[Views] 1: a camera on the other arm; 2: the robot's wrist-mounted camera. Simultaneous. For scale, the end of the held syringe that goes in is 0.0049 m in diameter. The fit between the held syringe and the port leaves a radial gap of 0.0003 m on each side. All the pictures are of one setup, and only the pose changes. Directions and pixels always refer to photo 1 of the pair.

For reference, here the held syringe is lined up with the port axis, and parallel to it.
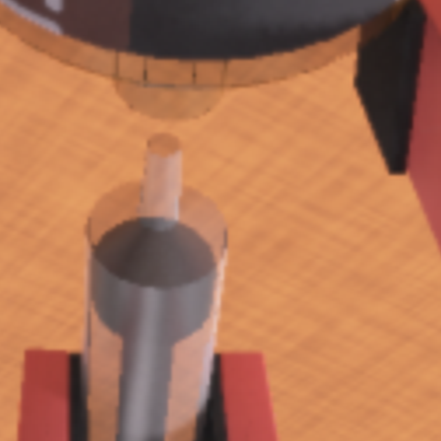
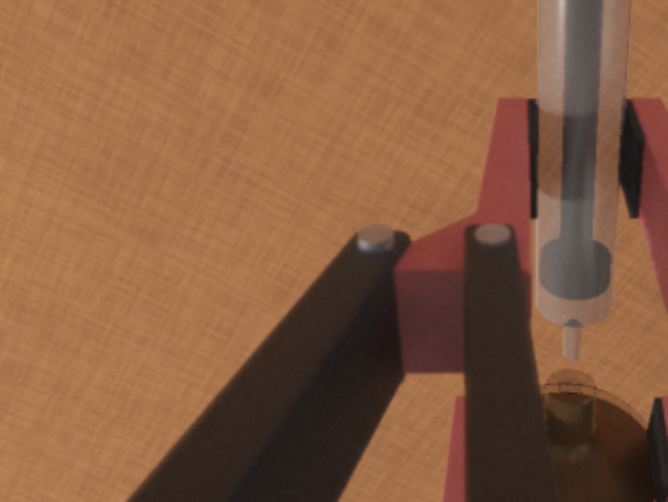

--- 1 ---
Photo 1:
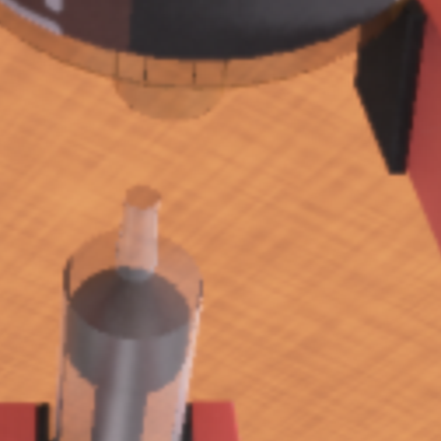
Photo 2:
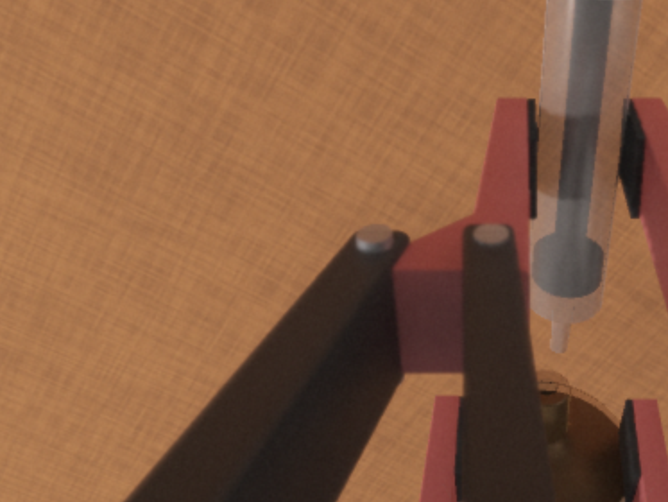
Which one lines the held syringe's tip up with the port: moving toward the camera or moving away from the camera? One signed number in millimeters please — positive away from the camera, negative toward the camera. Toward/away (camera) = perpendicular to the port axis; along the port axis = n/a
+3.0
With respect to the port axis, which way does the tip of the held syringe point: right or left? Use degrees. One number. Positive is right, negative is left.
+2
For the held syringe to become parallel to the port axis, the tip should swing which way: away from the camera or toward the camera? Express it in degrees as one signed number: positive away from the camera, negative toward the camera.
-2
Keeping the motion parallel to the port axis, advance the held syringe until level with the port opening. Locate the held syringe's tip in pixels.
x=148, y=102
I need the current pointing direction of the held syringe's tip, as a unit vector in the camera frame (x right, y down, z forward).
[0.04, -0.78, -0.63]

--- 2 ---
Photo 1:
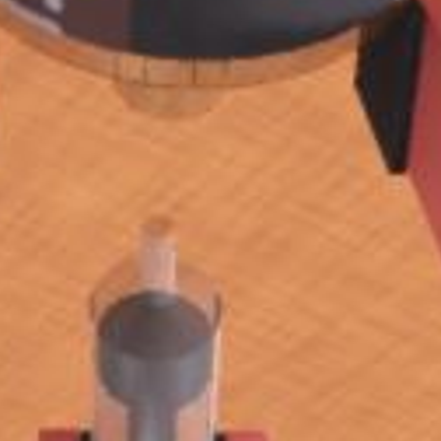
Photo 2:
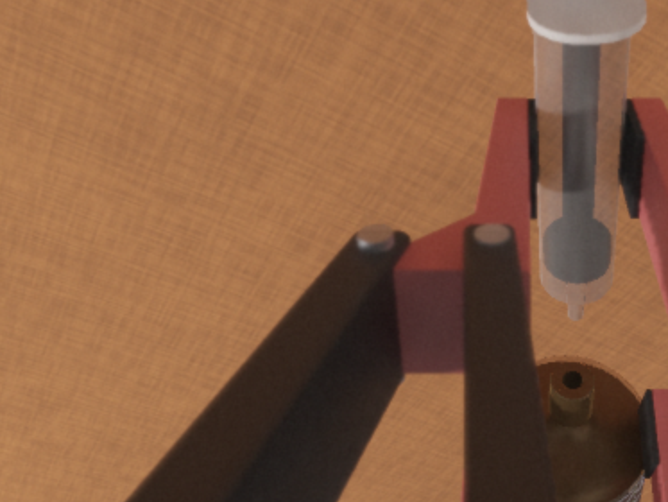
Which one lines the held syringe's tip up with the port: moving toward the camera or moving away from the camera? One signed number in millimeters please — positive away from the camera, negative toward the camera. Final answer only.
-1.6
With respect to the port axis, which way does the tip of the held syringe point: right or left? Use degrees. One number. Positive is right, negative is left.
-2
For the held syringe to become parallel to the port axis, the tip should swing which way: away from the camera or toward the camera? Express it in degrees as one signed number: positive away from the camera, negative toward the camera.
-2
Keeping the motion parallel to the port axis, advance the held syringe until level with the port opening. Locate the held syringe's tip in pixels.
x=169, y=74
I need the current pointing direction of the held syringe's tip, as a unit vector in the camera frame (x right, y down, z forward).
[-0.02, -0.78, -0.62]
